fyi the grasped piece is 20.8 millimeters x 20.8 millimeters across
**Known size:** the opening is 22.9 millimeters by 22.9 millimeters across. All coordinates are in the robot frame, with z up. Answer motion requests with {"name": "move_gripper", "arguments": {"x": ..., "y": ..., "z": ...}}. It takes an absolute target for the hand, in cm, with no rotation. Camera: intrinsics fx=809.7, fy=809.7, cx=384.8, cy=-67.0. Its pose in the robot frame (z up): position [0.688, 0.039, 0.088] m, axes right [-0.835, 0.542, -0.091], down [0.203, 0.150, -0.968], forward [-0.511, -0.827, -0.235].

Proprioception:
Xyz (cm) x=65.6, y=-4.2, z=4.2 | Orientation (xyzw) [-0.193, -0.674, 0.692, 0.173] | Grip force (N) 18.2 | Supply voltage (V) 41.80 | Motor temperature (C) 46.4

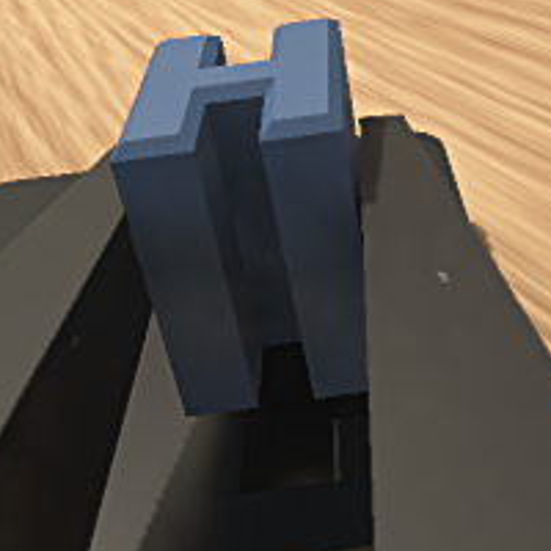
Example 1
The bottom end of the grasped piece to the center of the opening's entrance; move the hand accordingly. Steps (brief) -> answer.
Now at x=65.6, y=-4.2, z=4.2
Move by x=-0.3, y=0.6, z=-0.5
x: 65.6 - 0.3 = 65.3
y: -4.2 + 0.6 = -3.6
z: 4.2 - 0.5 = 3.7
=> {"name": "move_gripper", "arguments": {"x": 65.3, "y": -3.6, "z": 3.7}}

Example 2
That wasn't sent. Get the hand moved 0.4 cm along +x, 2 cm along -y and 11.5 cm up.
{"name": "move_gripper", "arguments": {"x": 66.0, "y": -6.2, "z": 15.7}}

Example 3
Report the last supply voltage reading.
41.80 V
